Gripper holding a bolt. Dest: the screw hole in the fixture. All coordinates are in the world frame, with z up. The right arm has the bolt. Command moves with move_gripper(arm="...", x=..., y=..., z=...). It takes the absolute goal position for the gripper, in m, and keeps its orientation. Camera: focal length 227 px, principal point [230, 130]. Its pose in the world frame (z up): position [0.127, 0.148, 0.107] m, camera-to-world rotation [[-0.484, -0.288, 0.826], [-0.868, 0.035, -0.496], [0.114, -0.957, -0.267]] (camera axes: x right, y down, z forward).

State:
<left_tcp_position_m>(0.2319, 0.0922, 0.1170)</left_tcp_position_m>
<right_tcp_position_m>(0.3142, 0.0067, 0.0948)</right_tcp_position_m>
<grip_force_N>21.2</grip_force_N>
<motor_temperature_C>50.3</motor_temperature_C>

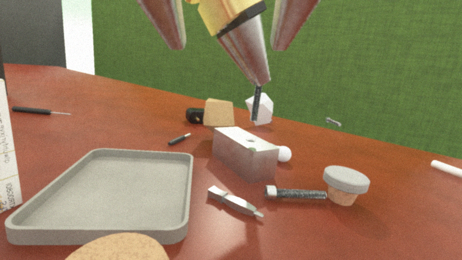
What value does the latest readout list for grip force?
21.2 N

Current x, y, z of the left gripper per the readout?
(0.2319, 0.0922, 0.1170)
